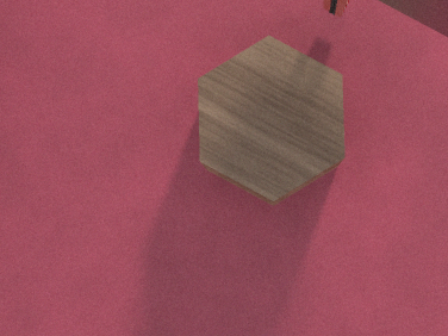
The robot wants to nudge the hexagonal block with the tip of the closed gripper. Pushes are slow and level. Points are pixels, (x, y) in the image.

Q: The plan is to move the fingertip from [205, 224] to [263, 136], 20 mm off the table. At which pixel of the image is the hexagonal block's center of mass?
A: [271, 124]

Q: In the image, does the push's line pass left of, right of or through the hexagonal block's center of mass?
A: Through it

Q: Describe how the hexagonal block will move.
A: It slides along with almost no turn.
